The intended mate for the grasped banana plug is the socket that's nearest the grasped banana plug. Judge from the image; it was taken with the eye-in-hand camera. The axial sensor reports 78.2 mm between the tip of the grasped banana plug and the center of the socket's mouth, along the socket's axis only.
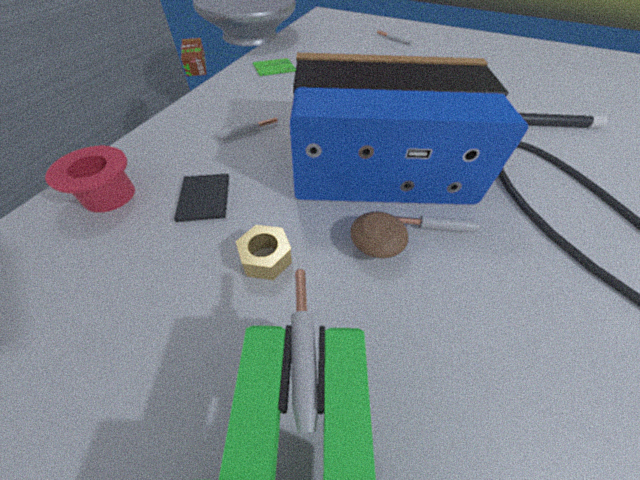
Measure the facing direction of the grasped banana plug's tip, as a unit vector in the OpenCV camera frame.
[-0.08, -0.83, 0.56]
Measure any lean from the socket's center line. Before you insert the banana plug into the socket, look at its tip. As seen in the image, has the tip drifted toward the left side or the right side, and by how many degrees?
The left side, 6 degrees
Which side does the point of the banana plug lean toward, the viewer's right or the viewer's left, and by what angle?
The viewer's left, 6°
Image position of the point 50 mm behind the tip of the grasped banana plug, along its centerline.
(306, 422)
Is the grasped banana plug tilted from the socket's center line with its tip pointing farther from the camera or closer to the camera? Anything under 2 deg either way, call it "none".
Closer
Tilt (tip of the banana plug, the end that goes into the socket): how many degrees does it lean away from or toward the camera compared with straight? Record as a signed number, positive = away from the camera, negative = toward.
-3°
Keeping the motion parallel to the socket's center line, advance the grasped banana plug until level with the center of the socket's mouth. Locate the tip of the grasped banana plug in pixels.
(308, 150)
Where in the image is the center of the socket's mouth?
(313, 150)
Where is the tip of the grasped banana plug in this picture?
(300, 270)
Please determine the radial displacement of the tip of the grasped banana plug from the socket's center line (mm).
2.6 mm
